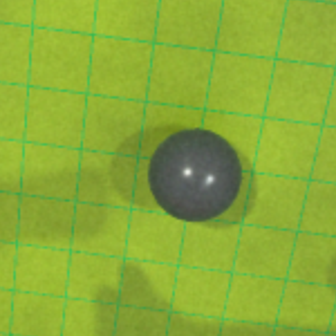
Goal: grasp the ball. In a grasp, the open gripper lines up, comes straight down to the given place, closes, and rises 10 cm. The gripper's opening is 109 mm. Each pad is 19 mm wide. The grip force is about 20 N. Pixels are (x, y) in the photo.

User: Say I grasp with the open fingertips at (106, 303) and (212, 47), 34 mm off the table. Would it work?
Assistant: No
